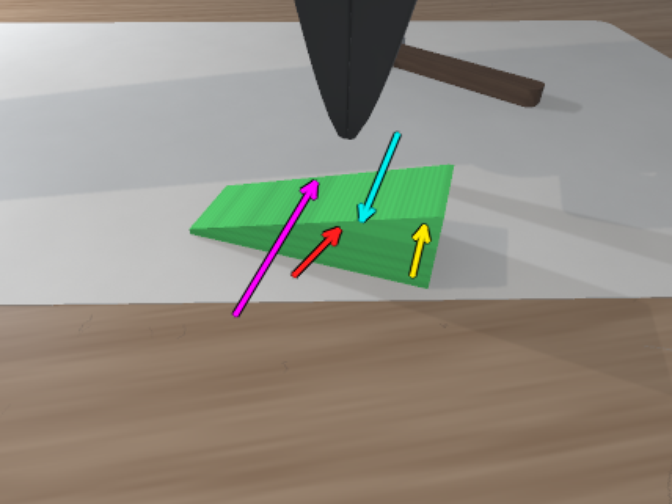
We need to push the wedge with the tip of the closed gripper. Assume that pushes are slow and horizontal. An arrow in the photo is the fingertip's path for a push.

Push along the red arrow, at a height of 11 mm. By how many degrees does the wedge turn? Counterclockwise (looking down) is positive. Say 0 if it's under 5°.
0
